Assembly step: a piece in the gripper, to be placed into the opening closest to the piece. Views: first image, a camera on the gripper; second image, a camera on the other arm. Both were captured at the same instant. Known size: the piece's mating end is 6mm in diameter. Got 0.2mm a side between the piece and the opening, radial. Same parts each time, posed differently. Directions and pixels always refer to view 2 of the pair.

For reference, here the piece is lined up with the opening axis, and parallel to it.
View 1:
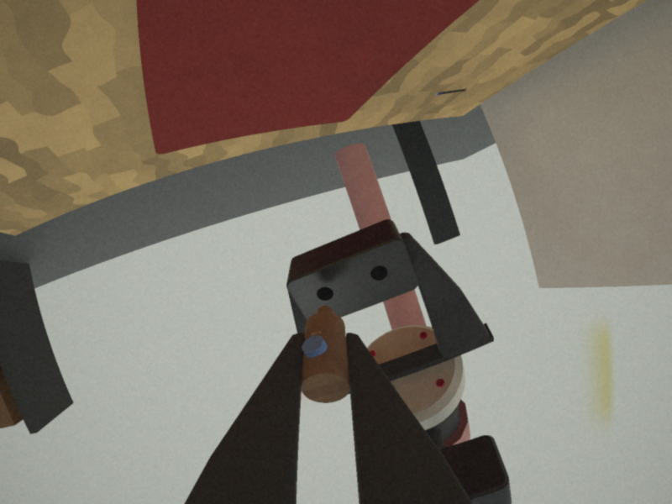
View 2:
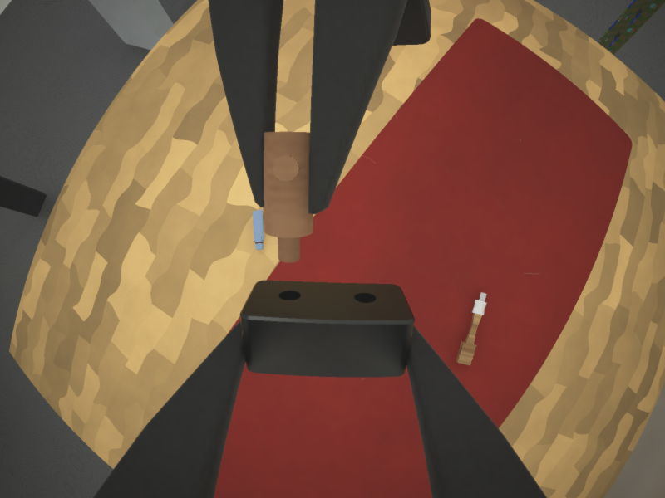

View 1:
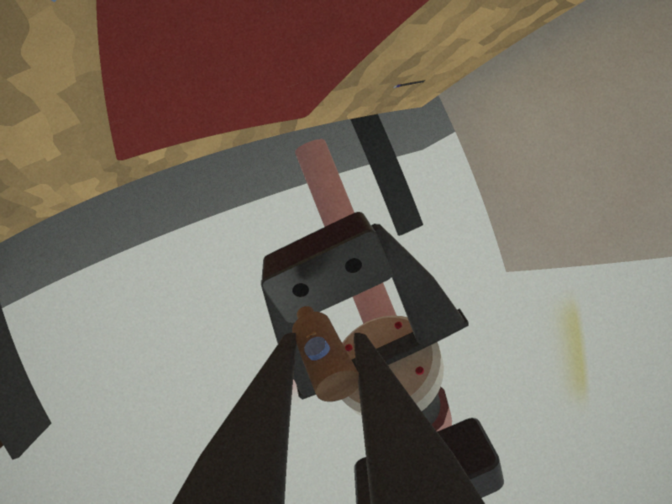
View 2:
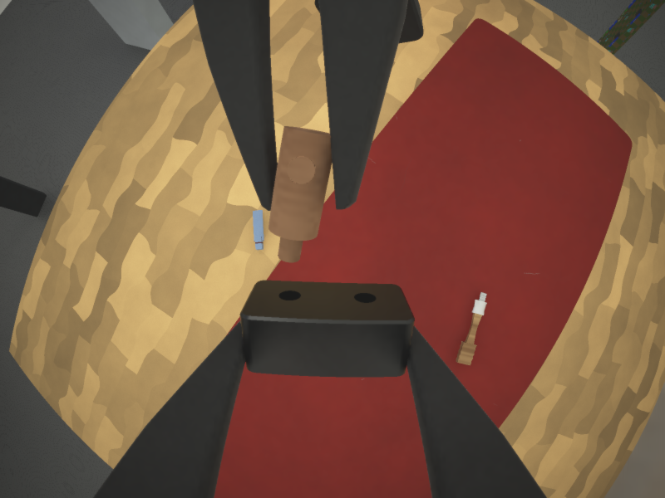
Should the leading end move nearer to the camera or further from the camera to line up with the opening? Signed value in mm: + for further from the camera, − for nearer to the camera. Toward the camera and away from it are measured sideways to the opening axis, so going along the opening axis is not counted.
1.4

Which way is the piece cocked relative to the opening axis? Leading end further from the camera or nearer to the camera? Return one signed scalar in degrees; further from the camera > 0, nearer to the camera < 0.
6

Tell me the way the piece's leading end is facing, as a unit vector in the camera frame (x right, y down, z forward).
[-0.20, 0.90, 0.38]

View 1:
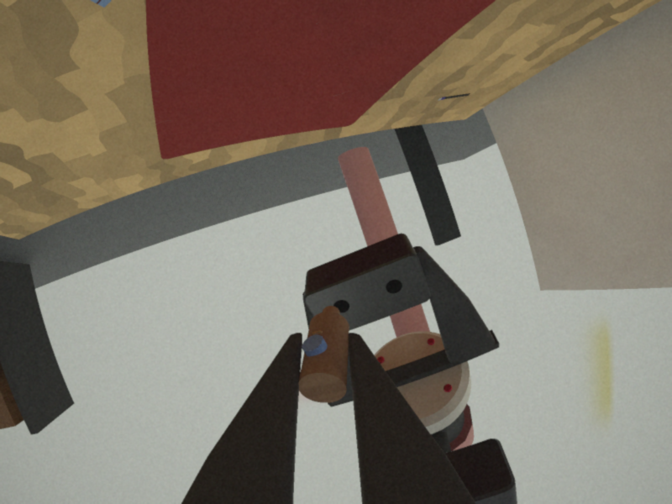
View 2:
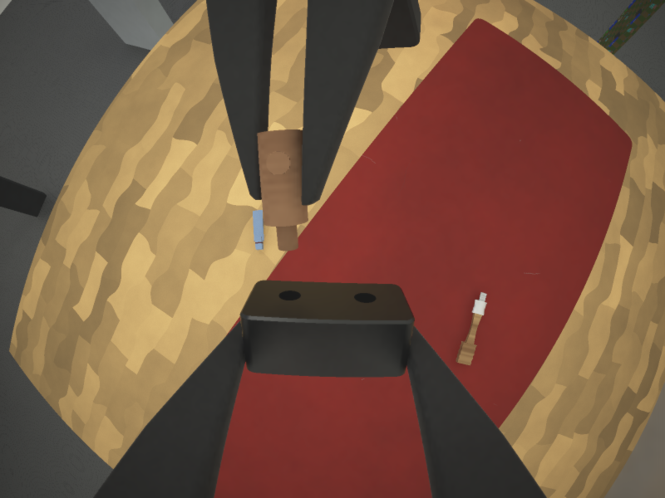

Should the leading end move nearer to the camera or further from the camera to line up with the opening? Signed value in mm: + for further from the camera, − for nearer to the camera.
-7.5

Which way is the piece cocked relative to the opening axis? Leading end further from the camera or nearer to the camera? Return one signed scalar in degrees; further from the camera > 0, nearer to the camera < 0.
-3

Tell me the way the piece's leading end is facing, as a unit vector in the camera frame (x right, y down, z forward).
[0.04, 0.96, 0.27]

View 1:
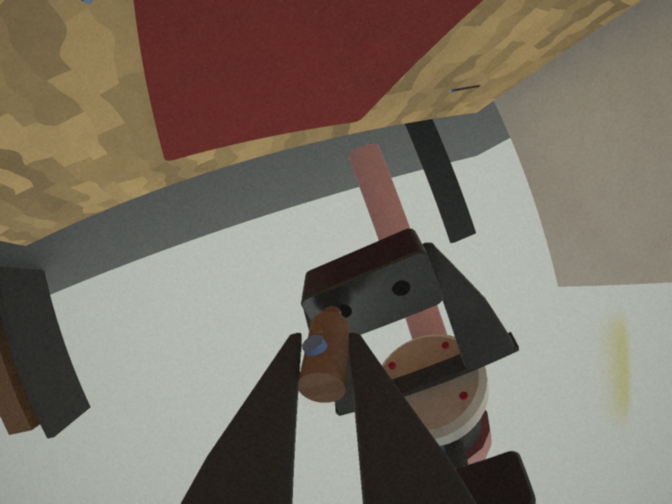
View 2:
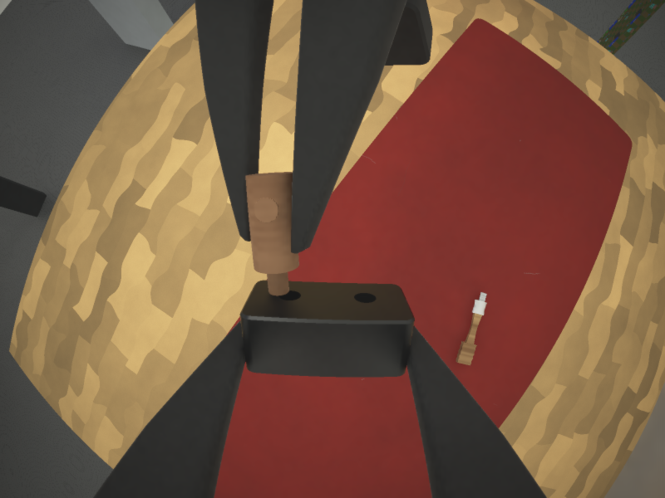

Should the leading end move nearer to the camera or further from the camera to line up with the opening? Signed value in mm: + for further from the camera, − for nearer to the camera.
-1.9

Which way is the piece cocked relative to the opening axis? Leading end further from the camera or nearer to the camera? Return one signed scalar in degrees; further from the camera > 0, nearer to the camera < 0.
-3

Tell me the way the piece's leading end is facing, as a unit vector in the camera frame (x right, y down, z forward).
[0.03, 0.96, 0.28]

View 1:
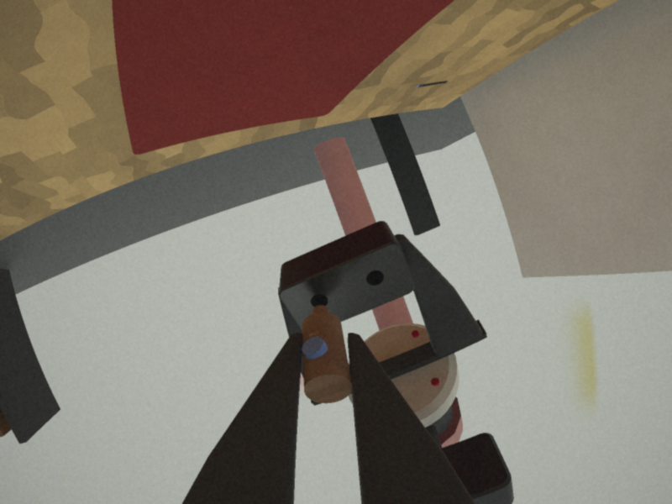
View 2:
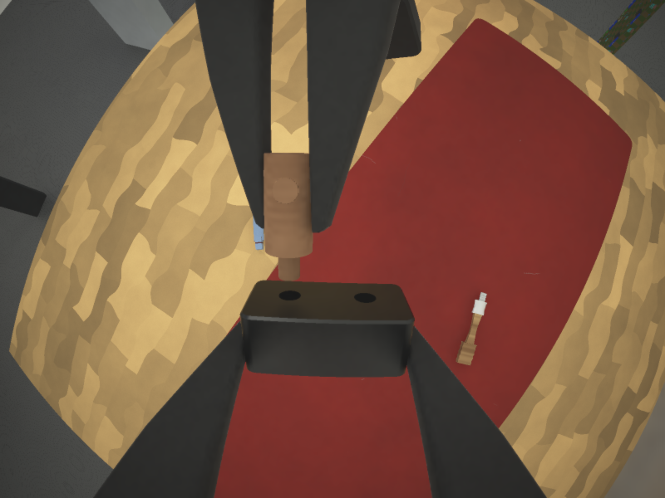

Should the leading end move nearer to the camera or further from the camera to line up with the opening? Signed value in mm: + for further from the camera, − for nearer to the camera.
0.1

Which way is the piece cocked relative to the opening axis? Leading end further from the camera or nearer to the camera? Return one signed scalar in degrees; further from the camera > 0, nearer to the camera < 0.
0

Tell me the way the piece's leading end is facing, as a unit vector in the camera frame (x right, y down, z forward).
[-0.04, 0.95, 0.31]
